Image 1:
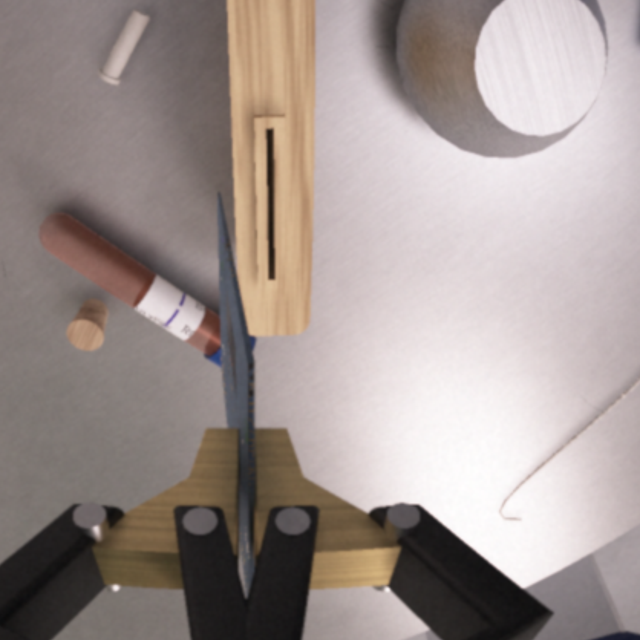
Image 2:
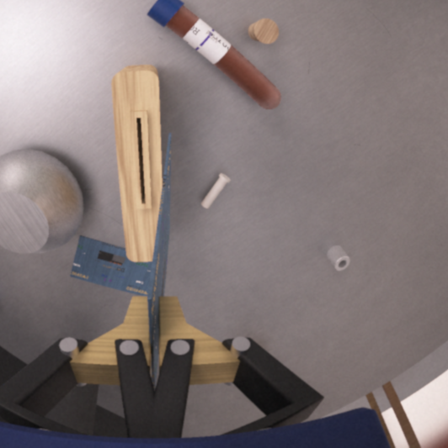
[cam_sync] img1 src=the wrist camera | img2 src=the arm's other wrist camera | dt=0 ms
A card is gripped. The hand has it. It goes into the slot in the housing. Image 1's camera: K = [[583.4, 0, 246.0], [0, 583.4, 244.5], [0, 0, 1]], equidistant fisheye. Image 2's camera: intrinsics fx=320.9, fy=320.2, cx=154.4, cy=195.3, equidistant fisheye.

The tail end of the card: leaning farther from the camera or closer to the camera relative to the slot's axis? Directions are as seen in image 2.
farther
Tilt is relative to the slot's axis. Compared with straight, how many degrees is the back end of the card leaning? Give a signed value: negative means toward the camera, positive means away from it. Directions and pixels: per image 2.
+7.8°
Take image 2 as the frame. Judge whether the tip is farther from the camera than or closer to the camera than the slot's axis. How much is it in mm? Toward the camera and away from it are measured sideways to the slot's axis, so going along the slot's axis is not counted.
closer, 5 mm
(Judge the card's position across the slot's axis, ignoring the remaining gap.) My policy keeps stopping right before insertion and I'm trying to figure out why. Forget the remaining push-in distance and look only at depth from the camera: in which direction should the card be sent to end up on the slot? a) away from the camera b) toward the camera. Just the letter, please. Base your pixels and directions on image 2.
a
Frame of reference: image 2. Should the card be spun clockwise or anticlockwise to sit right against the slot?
anticlockwise
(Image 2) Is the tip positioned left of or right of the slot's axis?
right
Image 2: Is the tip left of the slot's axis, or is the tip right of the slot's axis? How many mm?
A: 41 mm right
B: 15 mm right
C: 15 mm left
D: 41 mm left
B
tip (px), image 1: (220, 288)
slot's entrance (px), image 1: (271, 208)
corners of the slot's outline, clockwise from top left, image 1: (265, 128), (274, 128), (275, 280), (268, 280)
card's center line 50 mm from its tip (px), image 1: (233, 388)
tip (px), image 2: (169, 185)
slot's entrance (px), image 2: (141, 162)
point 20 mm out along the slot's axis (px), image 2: (139, 176)
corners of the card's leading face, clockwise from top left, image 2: (169, 135), (171, 135), (169, 227), (168, 227)
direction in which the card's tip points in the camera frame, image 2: [0.09, -0.57, 0.82]
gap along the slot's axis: 43 mm
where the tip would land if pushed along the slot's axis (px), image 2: (166, 154)
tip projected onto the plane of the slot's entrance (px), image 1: (225, 222)
